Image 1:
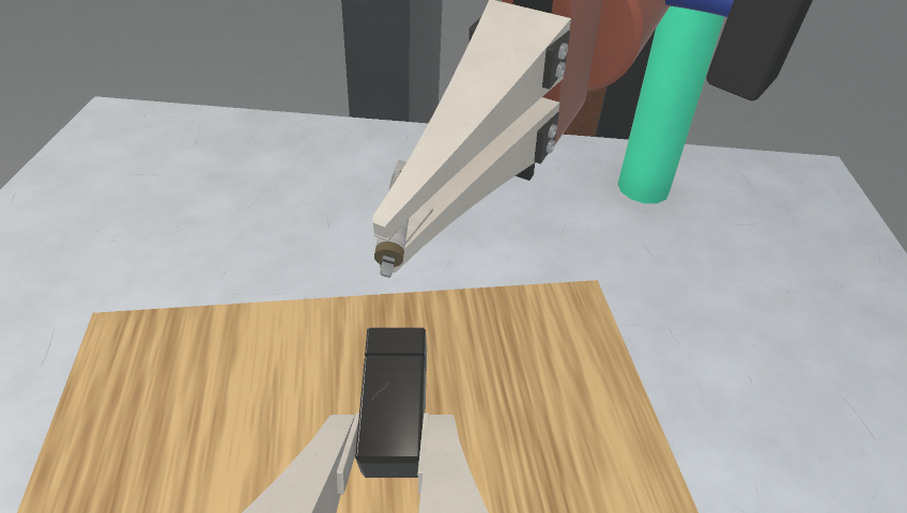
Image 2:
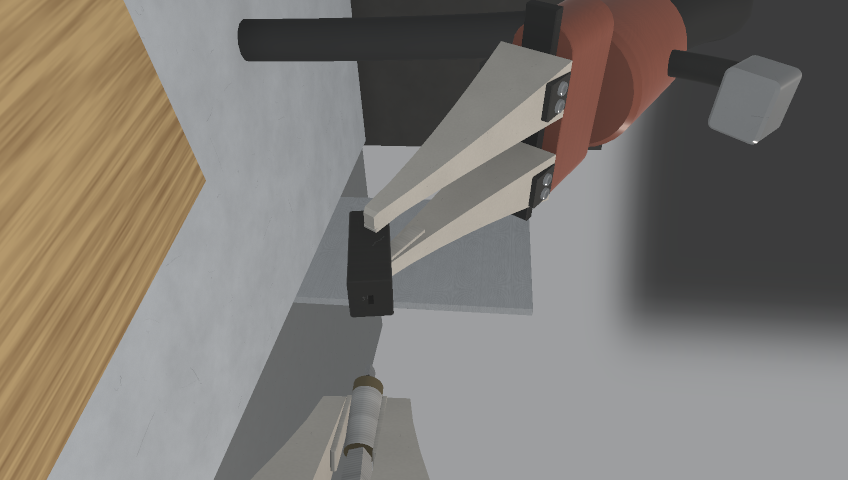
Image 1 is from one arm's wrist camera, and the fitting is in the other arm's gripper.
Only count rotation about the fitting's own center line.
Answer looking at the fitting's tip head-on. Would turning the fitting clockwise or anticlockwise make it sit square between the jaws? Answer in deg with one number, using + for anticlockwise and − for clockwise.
+22

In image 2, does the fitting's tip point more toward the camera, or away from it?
Away
